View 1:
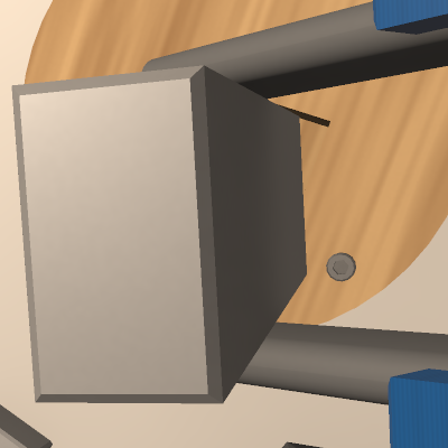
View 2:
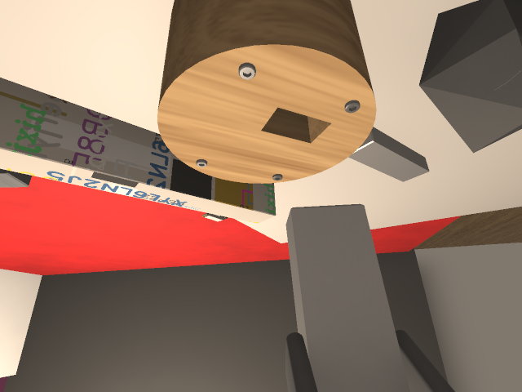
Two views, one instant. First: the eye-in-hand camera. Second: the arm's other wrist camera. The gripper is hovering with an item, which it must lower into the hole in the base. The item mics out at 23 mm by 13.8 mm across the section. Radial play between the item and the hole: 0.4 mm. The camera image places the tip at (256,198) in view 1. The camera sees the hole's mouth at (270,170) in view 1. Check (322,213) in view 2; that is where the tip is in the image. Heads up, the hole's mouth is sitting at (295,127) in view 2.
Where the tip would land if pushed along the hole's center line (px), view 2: (310,121)
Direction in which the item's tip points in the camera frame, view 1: [0.31, -0.11, 0.95]
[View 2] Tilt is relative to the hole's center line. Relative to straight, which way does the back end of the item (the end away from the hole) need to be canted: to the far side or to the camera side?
Far side
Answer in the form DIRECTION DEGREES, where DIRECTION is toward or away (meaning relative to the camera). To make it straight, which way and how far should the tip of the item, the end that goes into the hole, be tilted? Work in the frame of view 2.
toward 2
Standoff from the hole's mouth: 37.4 mm
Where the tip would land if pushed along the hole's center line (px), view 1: (289,197)
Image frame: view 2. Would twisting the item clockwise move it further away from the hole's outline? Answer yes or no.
No
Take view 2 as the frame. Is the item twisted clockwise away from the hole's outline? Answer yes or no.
No
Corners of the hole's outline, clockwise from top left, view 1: (255,97), (330,121), (284,243), (212,217)
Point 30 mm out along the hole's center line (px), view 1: (241,166)
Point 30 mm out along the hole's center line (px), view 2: (302,196)
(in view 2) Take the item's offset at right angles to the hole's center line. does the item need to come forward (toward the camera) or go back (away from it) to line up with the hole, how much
back, 1.9 mm
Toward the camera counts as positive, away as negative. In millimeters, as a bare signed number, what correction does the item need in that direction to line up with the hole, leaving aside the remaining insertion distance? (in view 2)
-1.9
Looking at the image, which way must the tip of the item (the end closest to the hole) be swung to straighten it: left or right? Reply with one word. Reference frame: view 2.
right
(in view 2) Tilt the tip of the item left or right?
Right
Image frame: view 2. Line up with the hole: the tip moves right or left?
Left
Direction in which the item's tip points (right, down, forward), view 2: [-0.07, -0.90, 0.43]
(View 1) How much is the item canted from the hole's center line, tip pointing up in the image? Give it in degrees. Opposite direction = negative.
2
